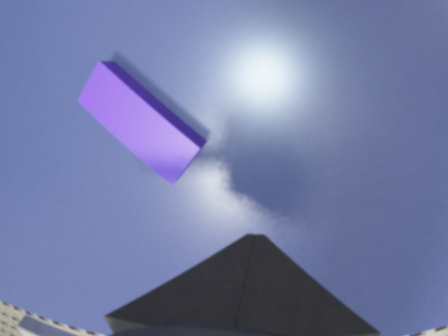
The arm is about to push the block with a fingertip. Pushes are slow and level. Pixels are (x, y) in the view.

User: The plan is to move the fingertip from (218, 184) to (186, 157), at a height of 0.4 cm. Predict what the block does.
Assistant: It slides along with almost no turn.
